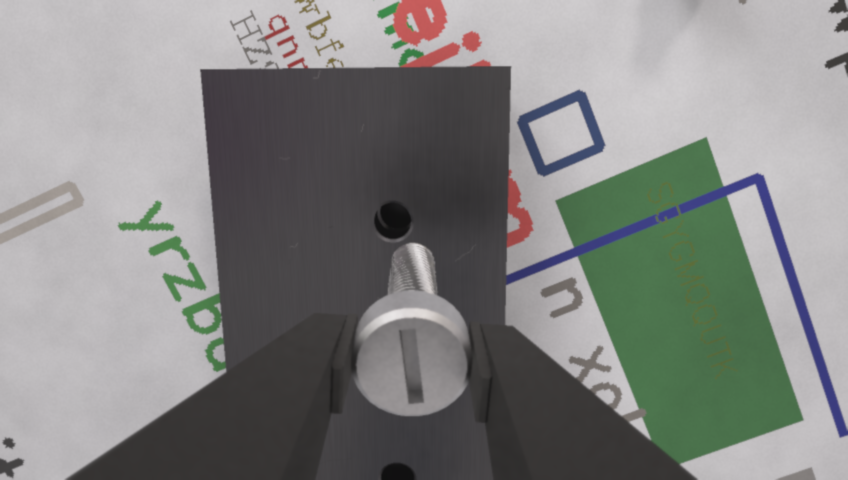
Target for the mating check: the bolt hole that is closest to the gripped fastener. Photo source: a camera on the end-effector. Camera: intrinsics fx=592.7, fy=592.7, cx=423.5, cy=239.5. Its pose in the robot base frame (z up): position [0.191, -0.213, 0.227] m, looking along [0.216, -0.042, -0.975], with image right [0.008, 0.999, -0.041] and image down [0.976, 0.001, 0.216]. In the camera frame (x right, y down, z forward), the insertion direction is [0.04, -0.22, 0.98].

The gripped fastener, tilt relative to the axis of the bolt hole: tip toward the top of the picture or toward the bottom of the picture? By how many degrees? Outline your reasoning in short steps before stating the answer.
Tip at (412,262)
50 mm back along its center line: (412,352)
If it were straight, that would be at (396,328)
The difference has a component of 24.1 px toward the bottom of the picture
At about 4.88 px/mm, that's 24.1 / 4.88 = 4.9 mm
Its back end leans asin(4.9 / 50) = 6° that way, so its tip points toward the top of the picture
Answer: up, 6°
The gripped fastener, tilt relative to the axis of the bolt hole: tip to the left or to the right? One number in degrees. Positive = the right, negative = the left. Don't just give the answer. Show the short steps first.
Tip at (412,262)
50 mm back along its center line: (412,352)
If it were straight, that would be at (396,328)
The difference has a component of 14.7 px to the right
At about 5.18 px/mm, that's 14.7 / 5.18 = 2.8 mm
Its back end leans asin(2.8 / 50) = 3° that way, so its tip points to the left
Answer: -3
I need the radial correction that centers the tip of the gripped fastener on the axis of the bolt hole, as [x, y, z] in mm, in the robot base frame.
[-4.6, -8.8, 0.0]
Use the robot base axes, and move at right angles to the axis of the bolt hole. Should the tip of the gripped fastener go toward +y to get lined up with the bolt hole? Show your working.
Move to the right ≈ -8.9 mm, along [0.01, 1.00, 0.00]
Move toward the bottom of the picture ≈ -4.6 mm, along [1.00, -0.01, 0.00]
y: -8.9 × 1.0 + -4.6 × -0.01 = -8.9 mm
Answer: no
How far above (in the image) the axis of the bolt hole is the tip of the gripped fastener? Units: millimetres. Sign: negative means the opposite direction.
-4.6
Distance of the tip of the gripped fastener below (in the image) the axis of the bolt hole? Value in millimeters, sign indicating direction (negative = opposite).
4.6
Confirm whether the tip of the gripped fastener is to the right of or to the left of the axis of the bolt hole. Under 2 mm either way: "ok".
right
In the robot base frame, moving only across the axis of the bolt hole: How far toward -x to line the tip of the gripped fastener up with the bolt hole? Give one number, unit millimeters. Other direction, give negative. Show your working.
Move to the right ≈ -8.9 mm, along [0.01, 1.00, 0.00]
Move toward the bottom of the picture ≈ -4.6 mm, along [1.00, -0.01, 0.00]
x: -8.9 × 0.01 + -4.6 × 1.0 = -4.7 mm
Answer: 4.7
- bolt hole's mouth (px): (392,221)
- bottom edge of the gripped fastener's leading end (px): (412,282)
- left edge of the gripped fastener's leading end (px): (391,262)
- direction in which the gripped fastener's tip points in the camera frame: [-0.02, -0.31, 0.95]
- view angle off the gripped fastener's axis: 20°
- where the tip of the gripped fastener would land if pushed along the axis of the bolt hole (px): (419,235)
